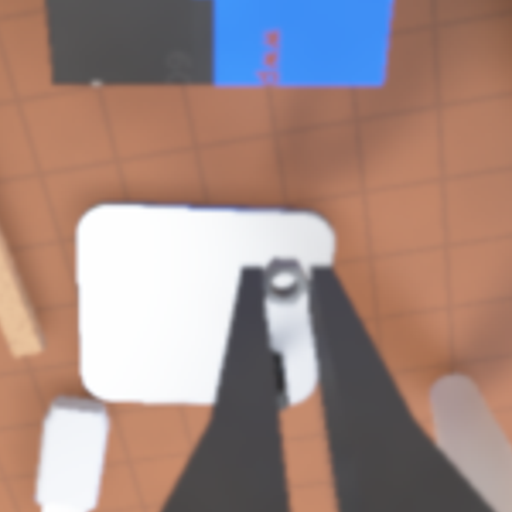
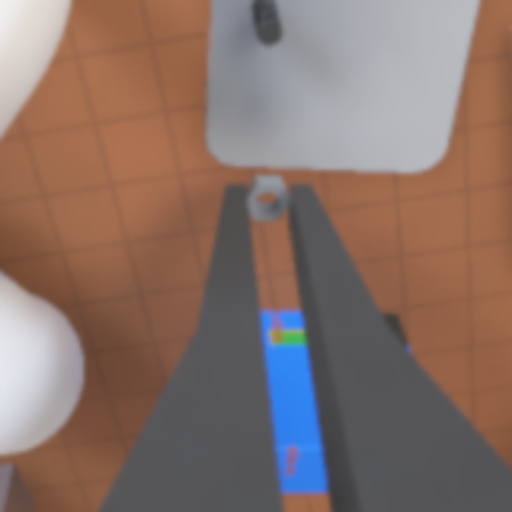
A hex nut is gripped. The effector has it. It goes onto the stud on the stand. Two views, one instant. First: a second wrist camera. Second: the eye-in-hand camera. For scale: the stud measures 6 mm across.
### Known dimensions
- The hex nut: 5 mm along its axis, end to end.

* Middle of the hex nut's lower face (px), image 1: (282, 274)
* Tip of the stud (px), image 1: (278, 403)
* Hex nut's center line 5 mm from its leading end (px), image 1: (284, 286)
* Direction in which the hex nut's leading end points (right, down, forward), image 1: [0.00, -0.52, 0.85]
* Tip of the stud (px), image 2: (269, 33)
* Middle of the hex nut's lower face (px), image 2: (266, 192)
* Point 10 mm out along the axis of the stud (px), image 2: (273, 51)
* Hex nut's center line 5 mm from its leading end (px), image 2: (267, 203)
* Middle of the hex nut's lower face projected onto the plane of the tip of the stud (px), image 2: (265, 187)
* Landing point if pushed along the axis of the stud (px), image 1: (282, 270)
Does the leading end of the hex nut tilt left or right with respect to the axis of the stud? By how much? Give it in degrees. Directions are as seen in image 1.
Can't tell exactly from this view: somewhere between 22° left and 8° right. A closer look or another angle would help.
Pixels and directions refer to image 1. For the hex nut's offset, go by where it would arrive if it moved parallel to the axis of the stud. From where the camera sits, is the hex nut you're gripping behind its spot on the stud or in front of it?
In front
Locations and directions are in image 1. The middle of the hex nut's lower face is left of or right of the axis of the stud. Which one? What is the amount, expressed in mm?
Right, 4.6 mm
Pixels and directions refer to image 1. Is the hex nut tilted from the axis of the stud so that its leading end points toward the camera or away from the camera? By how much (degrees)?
Hard to tell from this view: somewhere between 5° toward and 25° away. A closer look or another angle would help.
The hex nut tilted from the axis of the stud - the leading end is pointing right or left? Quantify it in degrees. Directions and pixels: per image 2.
Unclear from this view: somewhere between 10° left and 20° right. I'd look again from closer, or from another side.
